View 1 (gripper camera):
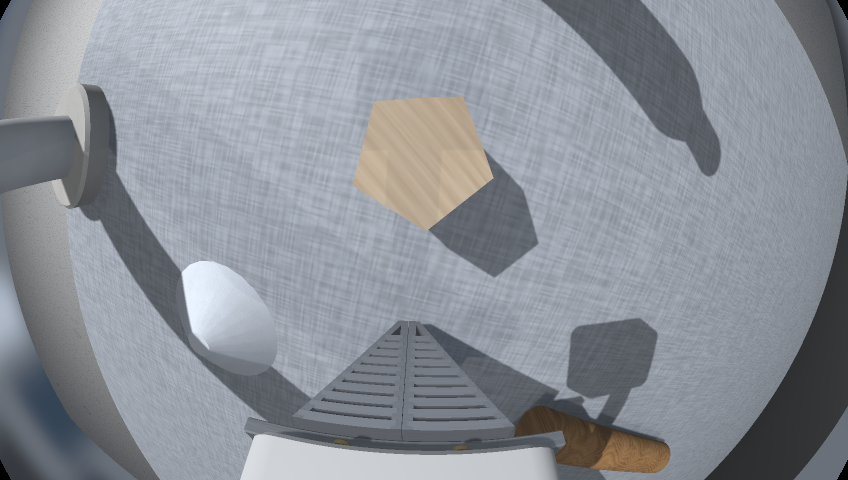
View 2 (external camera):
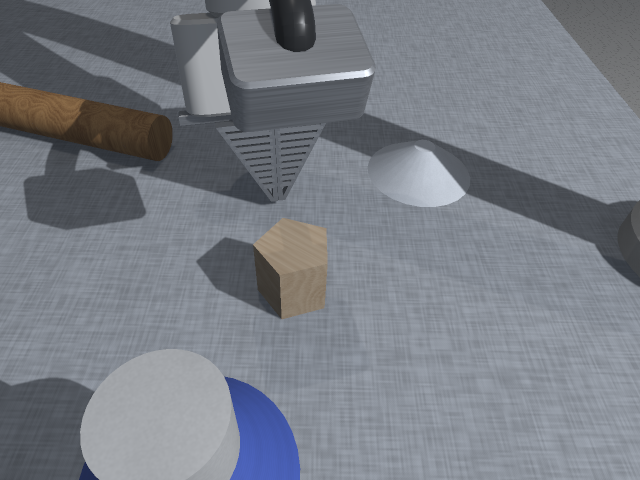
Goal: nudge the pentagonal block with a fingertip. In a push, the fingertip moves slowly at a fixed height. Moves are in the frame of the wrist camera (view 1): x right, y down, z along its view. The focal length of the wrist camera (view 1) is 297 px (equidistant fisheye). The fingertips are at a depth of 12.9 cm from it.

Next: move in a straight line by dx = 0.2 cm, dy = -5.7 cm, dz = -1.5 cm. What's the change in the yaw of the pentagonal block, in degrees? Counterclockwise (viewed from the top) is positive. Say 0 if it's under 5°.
0

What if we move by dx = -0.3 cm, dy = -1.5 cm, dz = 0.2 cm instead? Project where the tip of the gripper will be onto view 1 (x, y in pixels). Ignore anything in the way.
(402, 290)

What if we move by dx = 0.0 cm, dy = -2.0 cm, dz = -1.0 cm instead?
(407, 283)

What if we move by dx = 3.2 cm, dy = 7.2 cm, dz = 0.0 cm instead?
(471, 447)
